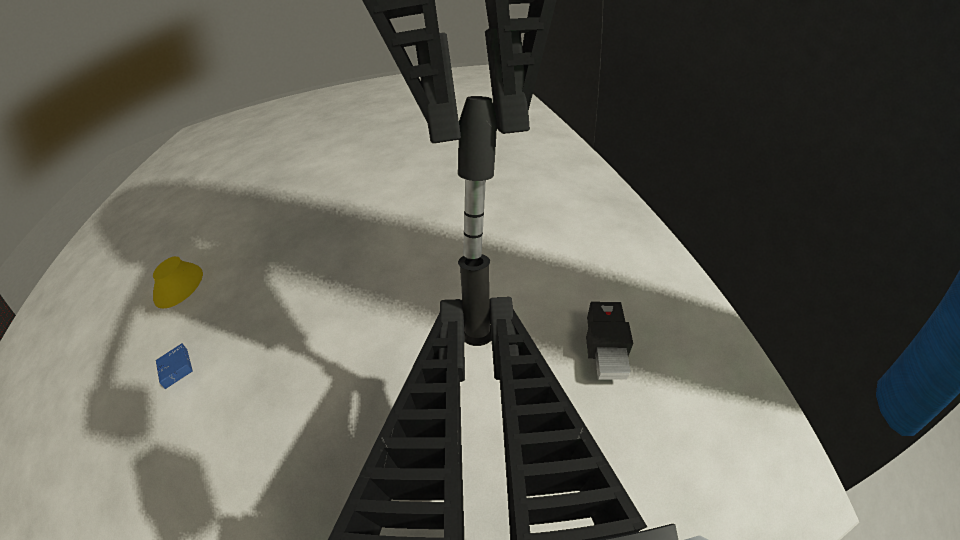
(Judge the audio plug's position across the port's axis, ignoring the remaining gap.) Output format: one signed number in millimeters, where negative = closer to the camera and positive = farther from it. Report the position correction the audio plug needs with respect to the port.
-1

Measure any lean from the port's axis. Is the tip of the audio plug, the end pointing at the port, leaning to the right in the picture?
No

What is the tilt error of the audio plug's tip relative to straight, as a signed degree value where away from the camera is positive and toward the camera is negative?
+2°

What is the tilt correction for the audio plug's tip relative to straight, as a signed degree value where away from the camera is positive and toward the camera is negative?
-2°
